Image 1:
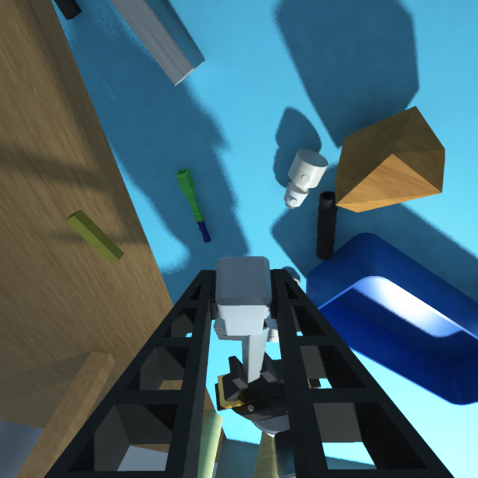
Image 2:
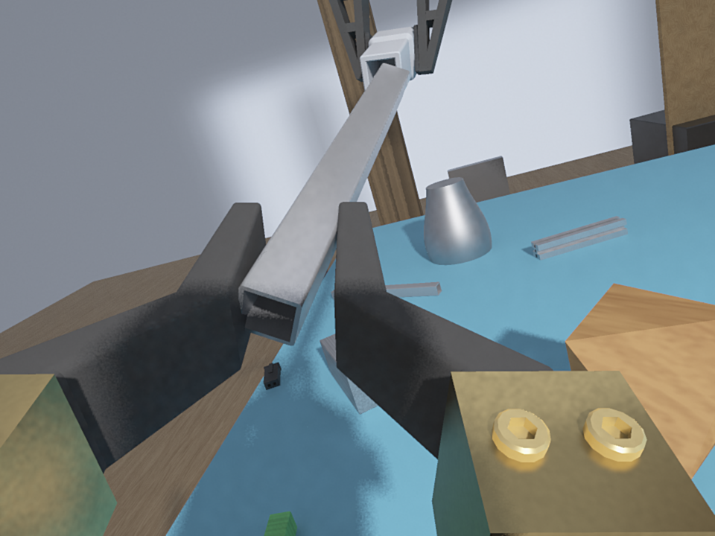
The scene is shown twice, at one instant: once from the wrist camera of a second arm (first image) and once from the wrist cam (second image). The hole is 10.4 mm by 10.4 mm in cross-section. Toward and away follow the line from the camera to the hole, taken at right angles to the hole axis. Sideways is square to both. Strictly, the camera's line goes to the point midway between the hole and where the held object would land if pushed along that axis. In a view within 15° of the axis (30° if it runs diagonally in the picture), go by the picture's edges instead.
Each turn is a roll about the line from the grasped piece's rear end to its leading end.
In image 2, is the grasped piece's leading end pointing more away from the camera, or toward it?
Away
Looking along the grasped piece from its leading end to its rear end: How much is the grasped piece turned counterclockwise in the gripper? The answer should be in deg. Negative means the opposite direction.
13
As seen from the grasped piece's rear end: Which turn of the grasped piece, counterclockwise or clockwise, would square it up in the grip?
Counterclockwise
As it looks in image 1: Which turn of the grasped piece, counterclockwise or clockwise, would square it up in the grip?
Clockwise
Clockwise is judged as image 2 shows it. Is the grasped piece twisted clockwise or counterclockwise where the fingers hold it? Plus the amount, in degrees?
Clockwise, 13 degrees
